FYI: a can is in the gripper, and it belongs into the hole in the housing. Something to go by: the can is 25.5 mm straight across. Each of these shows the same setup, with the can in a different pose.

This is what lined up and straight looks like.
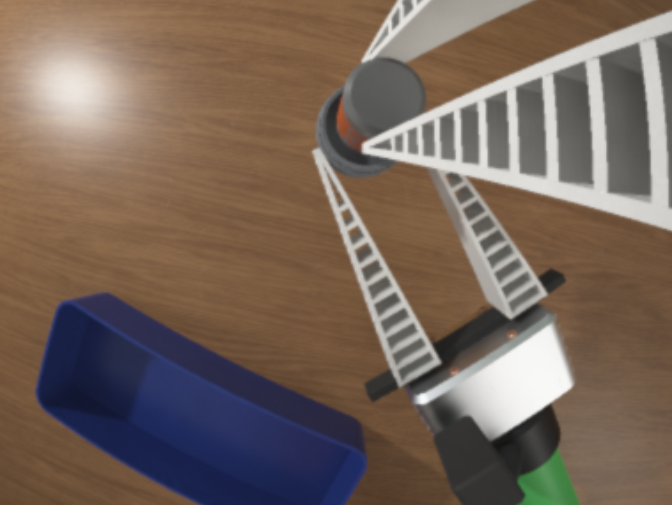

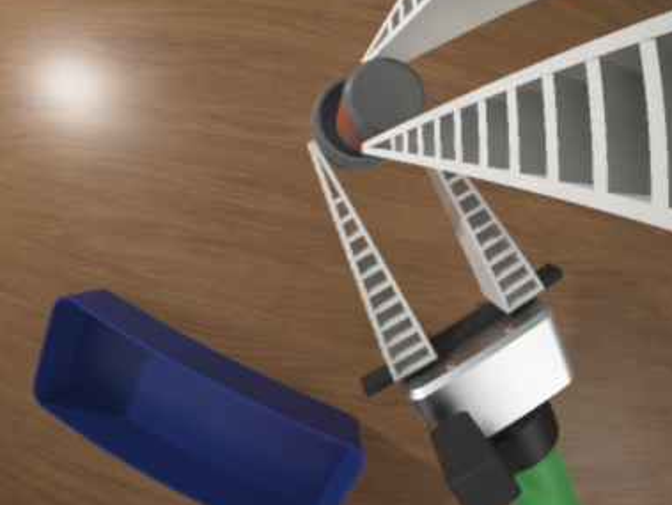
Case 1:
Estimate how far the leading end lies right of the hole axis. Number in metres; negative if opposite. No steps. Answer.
0.0024

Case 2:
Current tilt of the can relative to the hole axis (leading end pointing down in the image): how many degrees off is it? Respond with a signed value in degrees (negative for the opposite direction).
0
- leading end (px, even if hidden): (367, 123)
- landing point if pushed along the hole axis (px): (367, 124)
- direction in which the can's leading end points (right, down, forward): [-0.09, -0.08, 0.99]

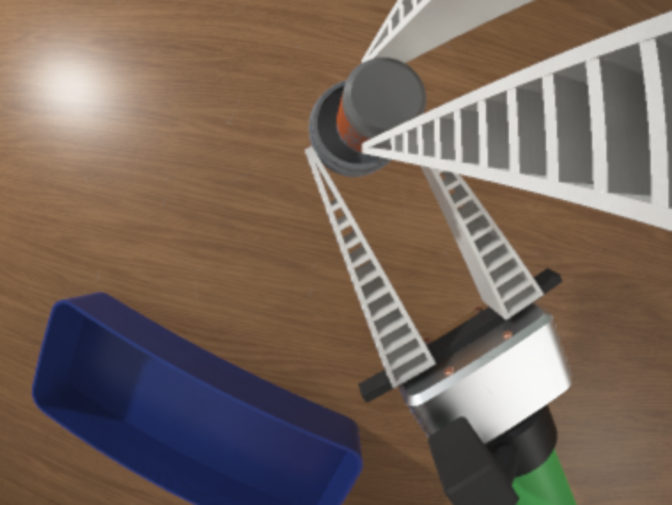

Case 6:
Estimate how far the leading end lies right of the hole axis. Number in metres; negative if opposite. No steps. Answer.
0.0033

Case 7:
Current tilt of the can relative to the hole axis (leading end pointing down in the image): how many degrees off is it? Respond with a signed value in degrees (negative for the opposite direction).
0
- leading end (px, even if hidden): (367, 124)
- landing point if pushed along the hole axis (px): (367, 124)
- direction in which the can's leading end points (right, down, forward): [-0.09, -0.07, 0.99]

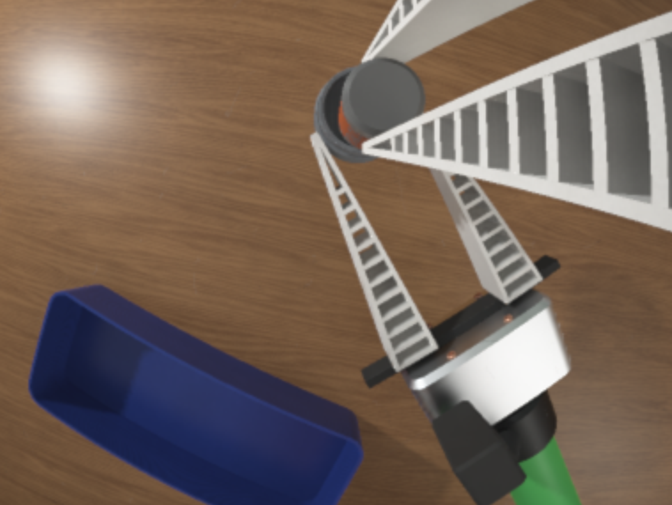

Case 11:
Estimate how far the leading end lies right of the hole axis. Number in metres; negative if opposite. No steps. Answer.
0.0015

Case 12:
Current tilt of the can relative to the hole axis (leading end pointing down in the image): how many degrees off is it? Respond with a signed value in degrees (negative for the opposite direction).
-1
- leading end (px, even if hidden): (369, 121)
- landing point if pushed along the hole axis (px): (368, 123)
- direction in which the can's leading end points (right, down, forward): [-0.06, -0.10, 0.99]

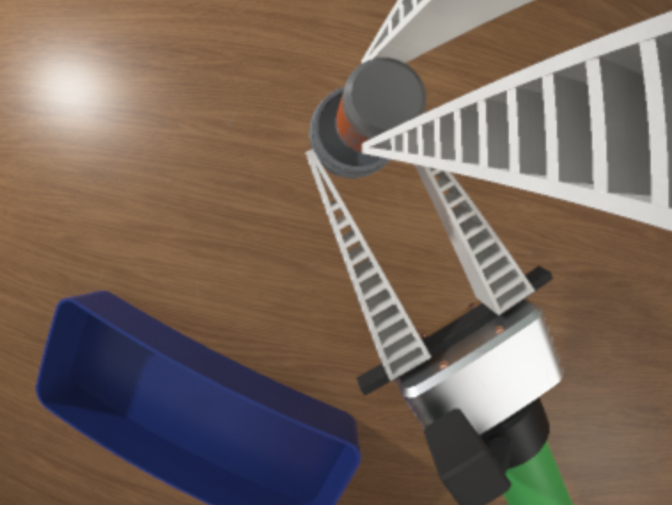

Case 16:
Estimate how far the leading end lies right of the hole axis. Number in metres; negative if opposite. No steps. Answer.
0.0026

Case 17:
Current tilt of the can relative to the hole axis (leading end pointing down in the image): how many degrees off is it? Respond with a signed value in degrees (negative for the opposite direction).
0
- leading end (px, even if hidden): (366, 124)
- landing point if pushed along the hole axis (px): (364, 128)
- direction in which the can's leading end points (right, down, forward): [-0.10, -0.08, 0.99]

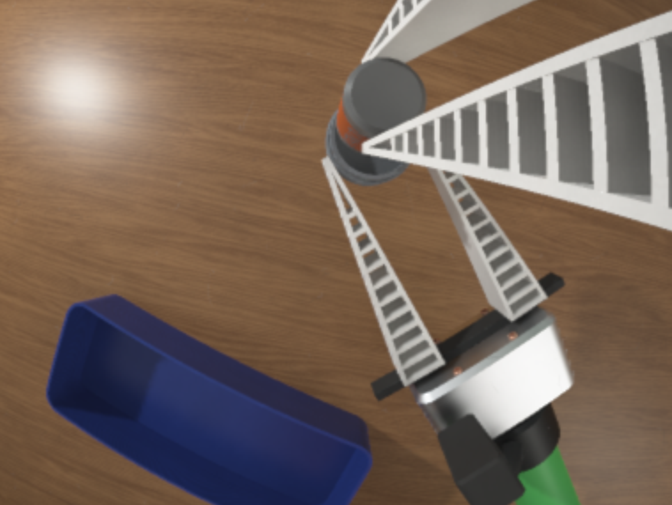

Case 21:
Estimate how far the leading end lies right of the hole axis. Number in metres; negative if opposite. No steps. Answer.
-0.0044

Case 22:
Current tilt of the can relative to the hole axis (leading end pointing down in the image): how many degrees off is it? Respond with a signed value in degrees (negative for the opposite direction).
0
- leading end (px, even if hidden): (367, 124)
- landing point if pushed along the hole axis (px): (364, 127)
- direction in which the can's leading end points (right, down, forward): [-0.09, -0.08, 0.99]

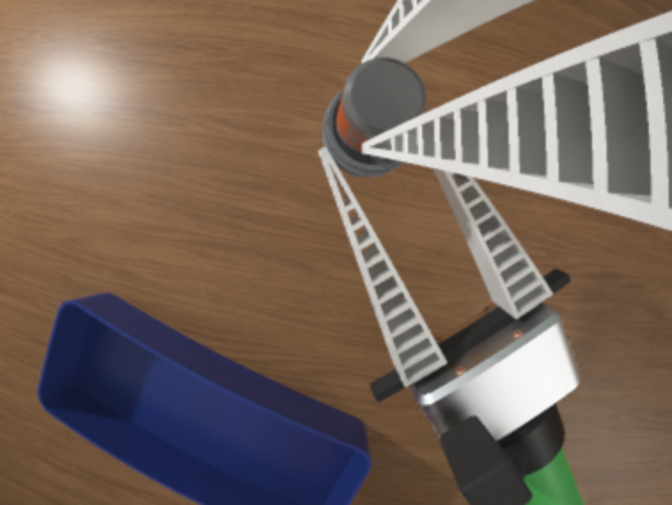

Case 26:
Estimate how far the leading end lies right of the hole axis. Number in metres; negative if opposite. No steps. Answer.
-0.0028

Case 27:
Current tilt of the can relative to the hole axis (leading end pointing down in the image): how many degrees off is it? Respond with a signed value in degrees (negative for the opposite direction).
0
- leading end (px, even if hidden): (367, 123)
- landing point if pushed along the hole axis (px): (367, 124)
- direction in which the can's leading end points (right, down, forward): [-0.09, -0.08, 0.99]

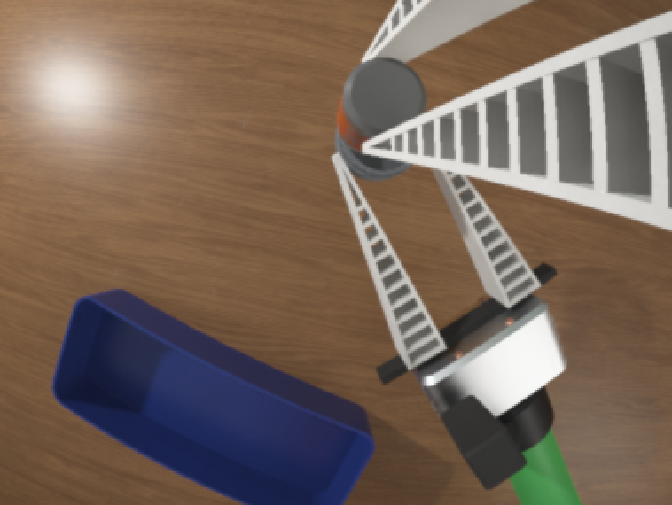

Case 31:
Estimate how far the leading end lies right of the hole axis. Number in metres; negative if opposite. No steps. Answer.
-0.0108

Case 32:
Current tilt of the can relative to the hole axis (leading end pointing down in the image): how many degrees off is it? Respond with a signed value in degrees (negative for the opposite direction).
0
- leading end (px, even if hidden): (367, 123)
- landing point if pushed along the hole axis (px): (360, 132)
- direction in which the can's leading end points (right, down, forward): [-0.09, -0.08, 0.99]
